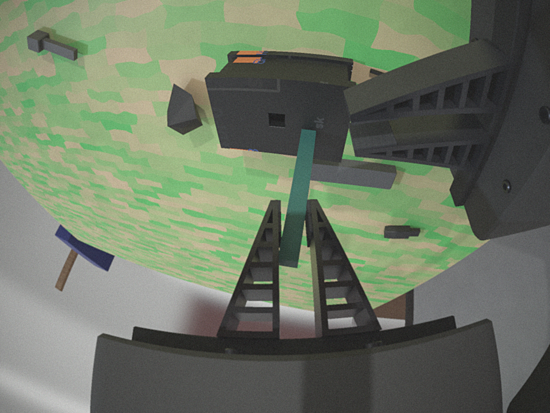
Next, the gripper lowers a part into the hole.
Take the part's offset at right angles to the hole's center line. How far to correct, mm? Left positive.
18.6 mm
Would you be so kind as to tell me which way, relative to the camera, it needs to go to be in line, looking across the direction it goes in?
Toward the camera
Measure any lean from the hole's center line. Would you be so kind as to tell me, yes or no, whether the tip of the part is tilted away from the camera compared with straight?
No
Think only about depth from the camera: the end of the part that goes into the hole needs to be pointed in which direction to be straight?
Away from the camera
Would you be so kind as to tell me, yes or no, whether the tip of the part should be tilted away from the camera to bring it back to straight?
Yes
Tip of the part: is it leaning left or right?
Left.
